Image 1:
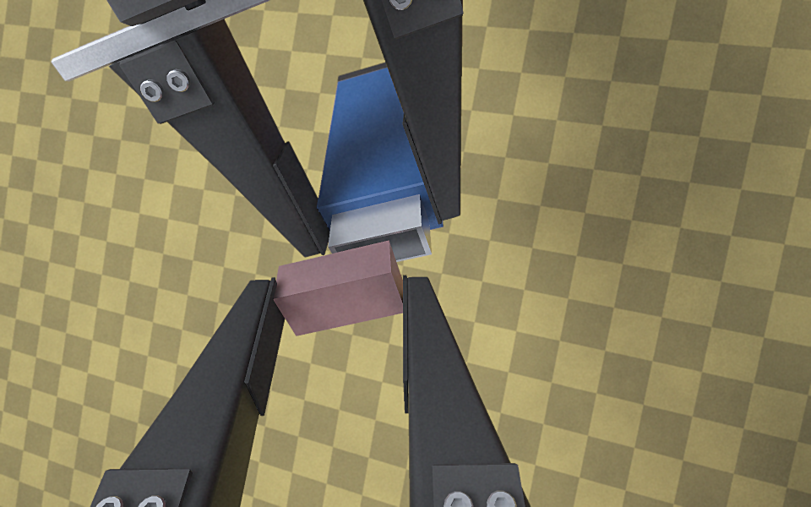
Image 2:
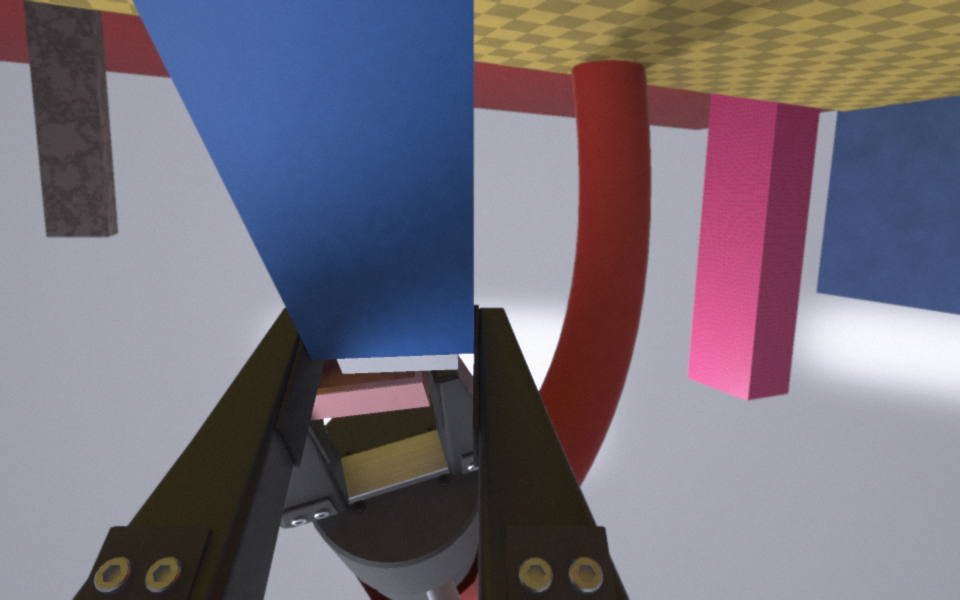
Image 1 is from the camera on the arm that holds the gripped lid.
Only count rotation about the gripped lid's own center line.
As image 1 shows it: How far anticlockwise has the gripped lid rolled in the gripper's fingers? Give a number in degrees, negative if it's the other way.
12
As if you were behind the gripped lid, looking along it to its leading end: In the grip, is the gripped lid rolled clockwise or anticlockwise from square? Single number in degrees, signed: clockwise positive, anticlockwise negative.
-12
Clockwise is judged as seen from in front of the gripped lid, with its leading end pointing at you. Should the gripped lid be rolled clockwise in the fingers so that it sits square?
No
